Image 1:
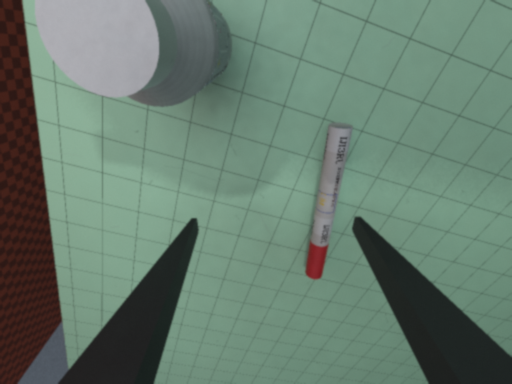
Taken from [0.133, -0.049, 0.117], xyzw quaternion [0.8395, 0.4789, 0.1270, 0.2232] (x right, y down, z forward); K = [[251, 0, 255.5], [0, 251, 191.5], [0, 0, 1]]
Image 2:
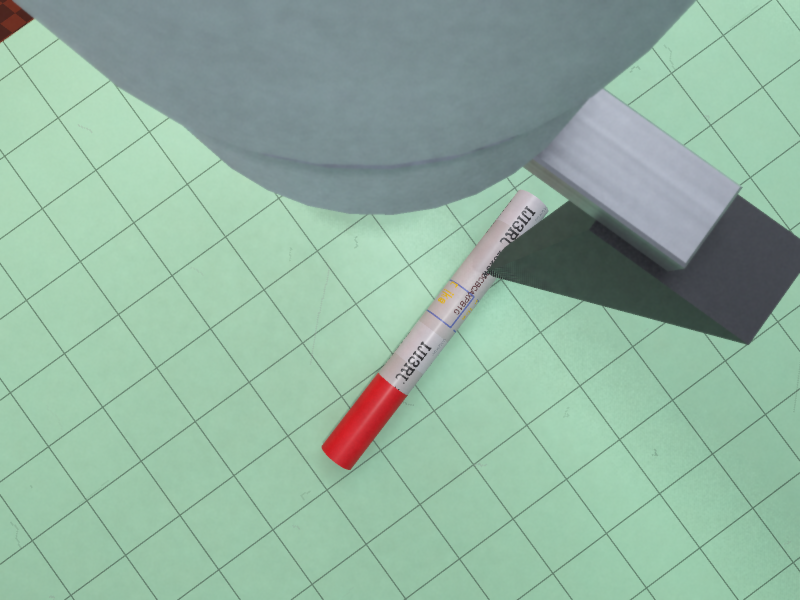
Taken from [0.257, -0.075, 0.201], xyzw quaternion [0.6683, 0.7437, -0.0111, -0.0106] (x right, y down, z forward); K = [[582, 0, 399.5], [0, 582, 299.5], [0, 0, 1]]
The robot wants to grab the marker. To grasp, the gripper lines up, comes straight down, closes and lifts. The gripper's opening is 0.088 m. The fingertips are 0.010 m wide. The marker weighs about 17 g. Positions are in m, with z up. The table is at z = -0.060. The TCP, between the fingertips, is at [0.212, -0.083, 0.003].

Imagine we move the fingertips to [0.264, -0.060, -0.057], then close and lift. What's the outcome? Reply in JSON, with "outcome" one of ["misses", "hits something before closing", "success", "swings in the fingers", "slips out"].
{"outcome": "success"}

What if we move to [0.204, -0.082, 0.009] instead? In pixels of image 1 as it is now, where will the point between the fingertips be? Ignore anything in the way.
[271, 219]

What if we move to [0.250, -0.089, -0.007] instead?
[293, 256]

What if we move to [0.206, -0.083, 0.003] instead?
[270, 215]

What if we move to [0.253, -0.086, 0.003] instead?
[300, 269]
